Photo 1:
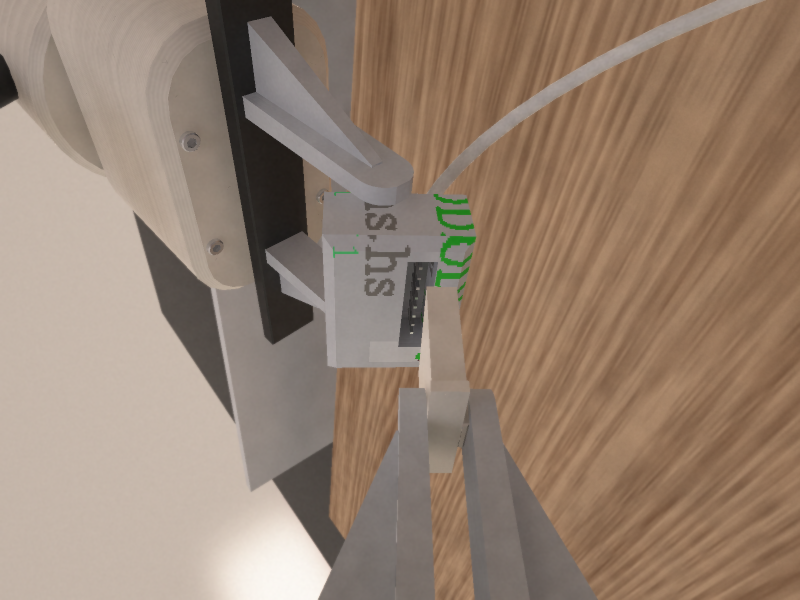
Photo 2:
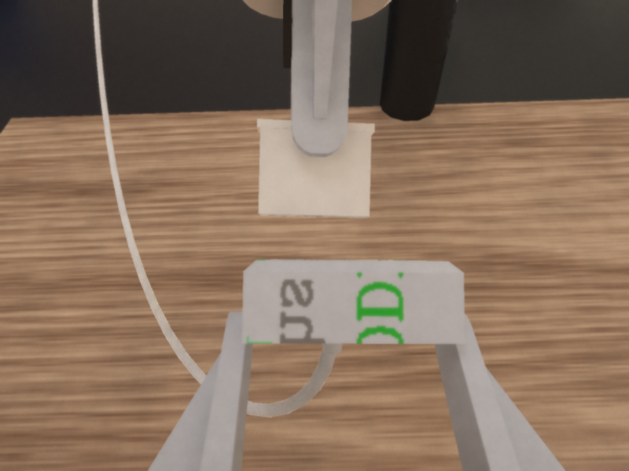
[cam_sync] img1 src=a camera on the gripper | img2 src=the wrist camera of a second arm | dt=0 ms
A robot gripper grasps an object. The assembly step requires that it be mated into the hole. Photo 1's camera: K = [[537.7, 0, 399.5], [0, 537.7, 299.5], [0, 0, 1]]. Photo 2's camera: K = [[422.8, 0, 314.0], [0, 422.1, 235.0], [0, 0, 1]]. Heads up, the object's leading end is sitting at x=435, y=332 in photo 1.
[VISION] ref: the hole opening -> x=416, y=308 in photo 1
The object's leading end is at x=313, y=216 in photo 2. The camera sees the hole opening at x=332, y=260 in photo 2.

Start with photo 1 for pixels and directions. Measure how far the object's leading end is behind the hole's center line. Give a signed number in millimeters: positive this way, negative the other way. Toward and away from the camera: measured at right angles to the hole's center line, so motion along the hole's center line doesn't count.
-4
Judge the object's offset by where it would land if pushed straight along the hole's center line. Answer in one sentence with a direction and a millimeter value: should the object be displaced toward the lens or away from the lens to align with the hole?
It should be displaced 4 mm away from the lens.
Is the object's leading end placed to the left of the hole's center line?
No
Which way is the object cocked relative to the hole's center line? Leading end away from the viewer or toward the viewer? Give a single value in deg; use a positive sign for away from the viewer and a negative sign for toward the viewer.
0
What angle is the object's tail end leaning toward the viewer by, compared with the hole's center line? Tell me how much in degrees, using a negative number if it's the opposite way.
0
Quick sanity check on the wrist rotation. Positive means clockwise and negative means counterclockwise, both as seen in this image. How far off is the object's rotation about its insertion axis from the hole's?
-3°
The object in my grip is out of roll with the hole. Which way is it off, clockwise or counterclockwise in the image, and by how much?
Counterclockwise, by 3°.
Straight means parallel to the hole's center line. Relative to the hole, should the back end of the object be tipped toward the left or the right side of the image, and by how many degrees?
Toward the right side, 3 degrees
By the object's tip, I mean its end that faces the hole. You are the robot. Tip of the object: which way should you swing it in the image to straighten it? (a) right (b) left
b
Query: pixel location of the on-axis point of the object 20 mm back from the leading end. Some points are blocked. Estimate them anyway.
x=441, y=421
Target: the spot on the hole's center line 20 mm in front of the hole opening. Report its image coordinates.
x=425, y=384
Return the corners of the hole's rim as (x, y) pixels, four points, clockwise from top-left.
x=407, y=261, x=438, y=262, x=423, y=346, x=398, y=346
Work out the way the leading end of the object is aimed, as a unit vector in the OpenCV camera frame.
[0.00, -0.74, 0.67]
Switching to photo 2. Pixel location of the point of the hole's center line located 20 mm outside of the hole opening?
x=333, y=178
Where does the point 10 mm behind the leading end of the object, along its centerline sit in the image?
x=314, y=176
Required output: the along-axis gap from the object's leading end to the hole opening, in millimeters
11 mm
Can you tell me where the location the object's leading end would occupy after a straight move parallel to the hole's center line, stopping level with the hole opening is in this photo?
x=313, y=259
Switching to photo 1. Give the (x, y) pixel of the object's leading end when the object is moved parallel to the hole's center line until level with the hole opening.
x=430, y=293
